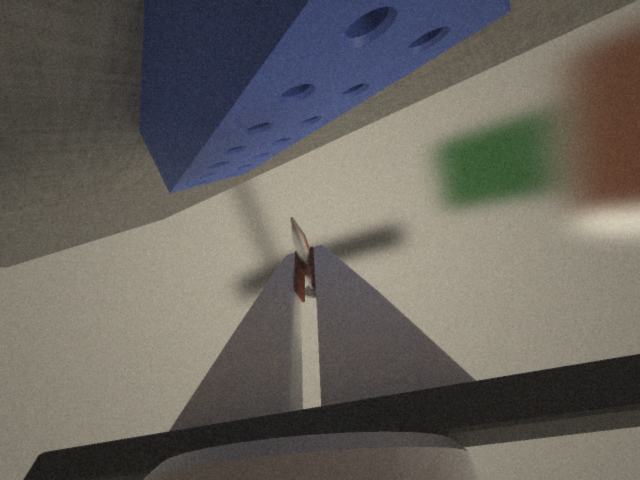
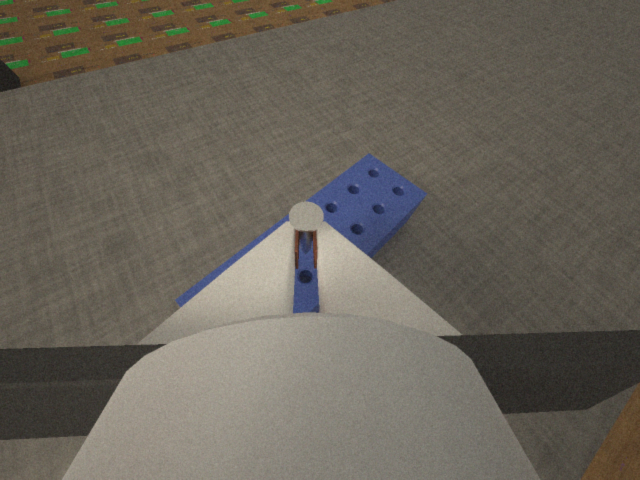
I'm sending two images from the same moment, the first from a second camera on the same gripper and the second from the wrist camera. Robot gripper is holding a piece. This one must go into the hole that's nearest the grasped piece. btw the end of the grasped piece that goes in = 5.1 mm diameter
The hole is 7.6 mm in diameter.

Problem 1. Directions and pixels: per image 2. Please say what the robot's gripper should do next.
It's lined up and straight, so guide it straight in.
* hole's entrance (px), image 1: (259, 128)
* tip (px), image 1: (291, 217)
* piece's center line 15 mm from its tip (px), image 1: (305, 255)
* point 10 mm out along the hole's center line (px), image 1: (270, 159)
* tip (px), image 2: (305, 253)
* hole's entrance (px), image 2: (305, 275)
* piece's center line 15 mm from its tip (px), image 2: (305, 237)
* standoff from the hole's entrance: 30.2 mm
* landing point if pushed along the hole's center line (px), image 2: (305, 275)
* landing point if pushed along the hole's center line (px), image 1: (259, 128)
